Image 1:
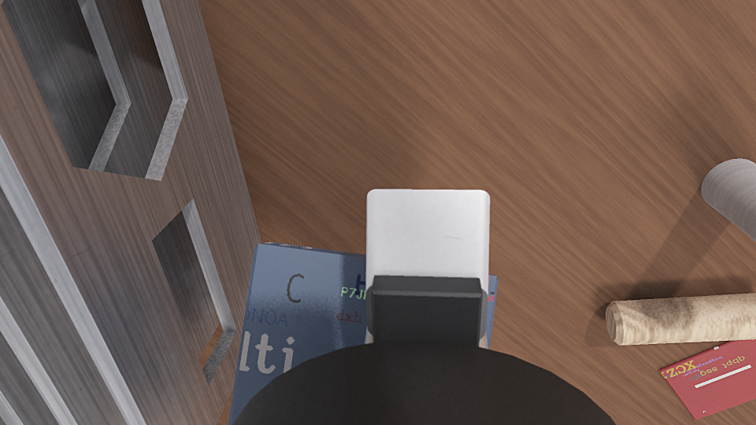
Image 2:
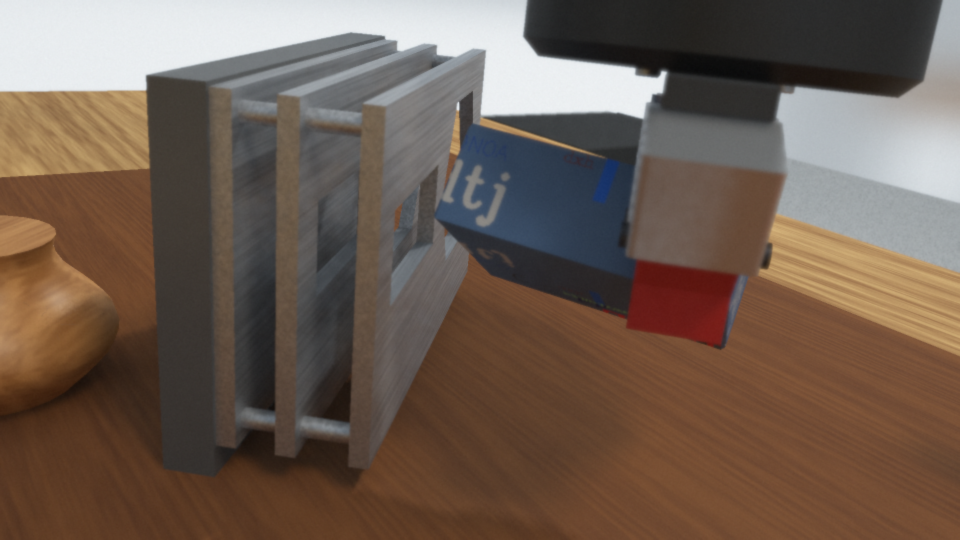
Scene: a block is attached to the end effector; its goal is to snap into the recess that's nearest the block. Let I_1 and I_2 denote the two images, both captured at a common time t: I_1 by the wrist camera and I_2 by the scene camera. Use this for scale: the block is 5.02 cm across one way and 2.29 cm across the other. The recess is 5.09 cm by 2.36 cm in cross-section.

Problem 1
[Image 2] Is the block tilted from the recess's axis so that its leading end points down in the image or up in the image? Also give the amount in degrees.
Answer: up, 9 degrees
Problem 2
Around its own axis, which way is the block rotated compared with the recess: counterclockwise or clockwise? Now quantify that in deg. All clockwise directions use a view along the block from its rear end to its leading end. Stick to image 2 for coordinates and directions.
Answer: clockwise, 31 degrees
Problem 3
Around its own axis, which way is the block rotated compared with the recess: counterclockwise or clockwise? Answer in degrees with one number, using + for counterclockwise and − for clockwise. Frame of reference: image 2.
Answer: -31
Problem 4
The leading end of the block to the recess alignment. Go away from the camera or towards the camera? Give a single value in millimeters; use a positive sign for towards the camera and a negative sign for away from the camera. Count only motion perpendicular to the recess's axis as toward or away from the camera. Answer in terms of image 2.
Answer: -8.9
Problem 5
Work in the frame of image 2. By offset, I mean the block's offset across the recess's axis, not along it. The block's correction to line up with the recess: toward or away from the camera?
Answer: Away
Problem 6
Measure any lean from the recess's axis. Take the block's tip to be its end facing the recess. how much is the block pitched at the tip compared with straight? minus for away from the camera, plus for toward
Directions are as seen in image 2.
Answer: -13°
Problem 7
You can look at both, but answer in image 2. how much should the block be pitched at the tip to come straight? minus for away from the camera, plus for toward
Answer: +13°
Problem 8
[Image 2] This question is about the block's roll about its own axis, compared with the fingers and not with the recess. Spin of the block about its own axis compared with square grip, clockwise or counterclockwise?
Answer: clockwise
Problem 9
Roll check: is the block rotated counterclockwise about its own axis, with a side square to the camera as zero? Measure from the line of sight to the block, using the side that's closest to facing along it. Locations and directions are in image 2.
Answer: no
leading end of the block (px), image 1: (249,331)
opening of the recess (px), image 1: (201,293)
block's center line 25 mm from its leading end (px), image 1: (338,342)
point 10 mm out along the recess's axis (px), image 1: (233,292)
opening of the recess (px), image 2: (416,229)
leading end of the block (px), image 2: (479,206)
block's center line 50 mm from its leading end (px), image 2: (677,265)
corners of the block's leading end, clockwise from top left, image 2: (468,127), (515,199), (488,270), (434,214)
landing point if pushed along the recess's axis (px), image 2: (413,198)
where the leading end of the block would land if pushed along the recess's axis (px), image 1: (192,332)
